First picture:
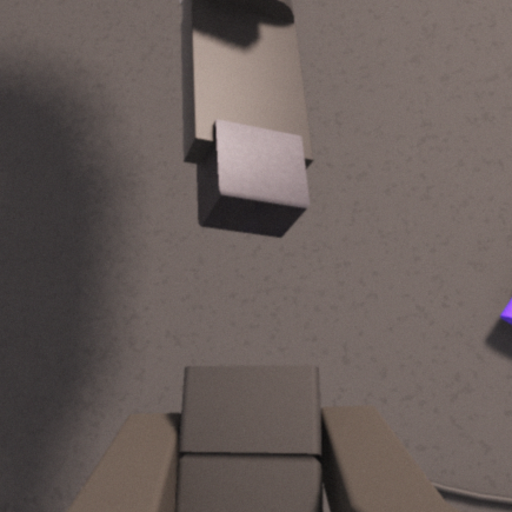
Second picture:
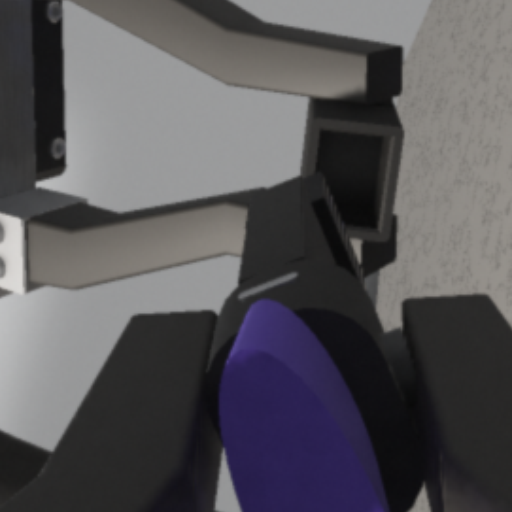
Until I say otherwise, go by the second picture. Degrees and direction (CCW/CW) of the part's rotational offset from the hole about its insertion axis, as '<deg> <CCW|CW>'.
28.6 CCW
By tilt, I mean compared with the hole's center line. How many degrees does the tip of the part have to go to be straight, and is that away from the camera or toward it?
4.9°, toward the camera
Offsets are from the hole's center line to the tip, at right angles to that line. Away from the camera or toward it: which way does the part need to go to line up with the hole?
away
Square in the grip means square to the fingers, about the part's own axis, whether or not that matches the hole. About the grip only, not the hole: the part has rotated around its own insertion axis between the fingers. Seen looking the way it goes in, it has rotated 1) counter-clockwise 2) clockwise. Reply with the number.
1
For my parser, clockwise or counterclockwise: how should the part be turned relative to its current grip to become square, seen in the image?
clockwise
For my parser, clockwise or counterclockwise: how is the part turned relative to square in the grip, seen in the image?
counterclockwise
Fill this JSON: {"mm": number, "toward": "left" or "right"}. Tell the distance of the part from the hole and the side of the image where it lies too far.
{"mm": 7.3, "toward": "left"}
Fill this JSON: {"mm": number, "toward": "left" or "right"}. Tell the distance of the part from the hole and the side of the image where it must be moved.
{"mm": 7.3, "toward": "right"}
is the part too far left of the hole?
yes
